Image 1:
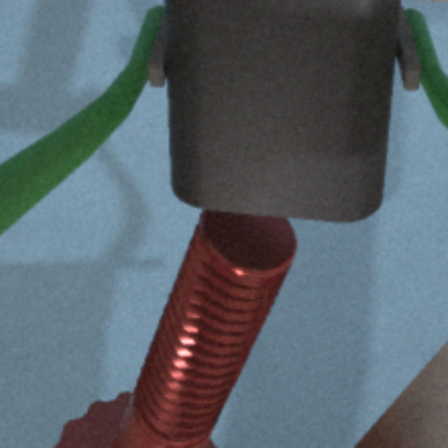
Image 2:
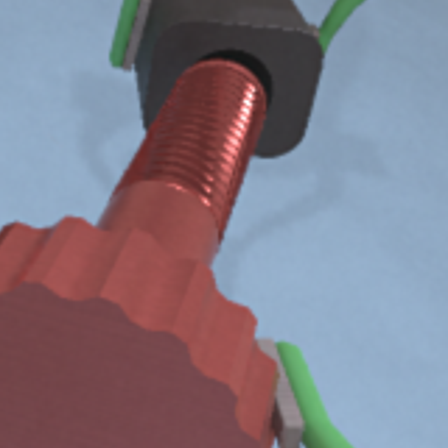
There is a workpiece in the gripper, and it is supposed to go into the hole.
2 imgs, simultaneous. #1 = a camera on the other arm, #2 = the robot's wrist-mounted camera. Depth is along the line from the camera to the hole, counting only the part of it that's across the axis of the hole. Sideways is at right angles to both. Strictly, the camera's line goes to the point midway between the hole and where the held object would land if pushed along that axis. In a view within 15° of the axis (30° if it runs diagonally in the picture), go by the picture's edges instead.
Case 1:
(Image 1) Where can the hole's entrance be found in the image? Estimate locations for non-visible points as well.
(275, 157)

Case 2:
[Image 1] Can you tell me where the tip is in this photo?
(250, 229)

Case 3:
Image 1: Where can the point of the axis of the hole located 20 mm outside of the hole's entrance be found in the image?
(272, 244)

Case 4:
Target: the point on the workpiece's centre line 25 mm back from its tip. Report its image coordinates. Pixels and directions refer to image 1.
(212, 317)

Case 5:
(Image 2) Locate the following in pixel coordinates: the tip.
(218, 103)

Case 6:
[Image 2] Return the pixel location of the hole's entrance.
(225, 94)

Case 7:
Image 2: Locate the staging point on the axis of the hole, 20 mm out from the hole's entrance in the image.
(239, 133)

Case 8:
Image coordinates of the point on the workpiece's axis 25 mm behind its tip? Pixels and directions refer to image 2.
(193, 158)

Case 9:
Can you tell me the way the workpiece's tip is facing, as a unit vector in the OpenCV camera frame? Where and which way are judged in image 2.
[0.31, -0.54, 0.78]

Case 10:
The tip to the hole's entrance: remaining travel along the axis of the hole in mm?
13.9 mm

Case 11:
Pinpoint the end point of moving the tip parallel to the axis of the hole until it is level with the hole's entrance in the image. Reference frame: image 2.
(210, 77)

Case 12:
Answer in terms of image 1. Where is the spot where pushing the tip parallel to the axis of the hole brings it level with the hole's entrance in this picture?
(250, 167)

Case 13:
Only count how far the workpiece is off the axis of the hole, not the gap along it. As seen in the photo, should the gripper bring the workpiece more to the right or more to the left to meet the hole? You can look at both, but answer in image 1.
It should bring it more to the right.

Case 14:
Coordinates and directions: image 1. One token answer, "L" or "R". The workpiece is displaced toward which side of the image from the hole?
L

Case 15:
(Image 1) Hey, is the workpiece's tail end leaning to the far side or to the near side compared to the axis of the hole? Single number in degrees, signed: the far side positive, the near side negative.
+5

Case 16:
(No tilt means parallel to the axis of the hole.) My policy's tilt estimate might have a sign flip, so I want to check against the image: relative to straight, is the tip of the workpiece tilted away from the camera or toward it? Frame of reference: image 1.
The tip is tilted toward the camera.

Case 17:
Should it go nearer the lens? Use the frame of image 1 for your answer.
No

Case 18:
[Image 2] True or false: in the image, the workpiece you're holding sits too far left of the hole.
True

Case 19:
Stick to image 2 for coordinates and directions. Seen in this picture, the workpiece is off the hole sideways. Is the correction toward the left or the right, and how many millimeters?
Toward the right, 2.0 mm
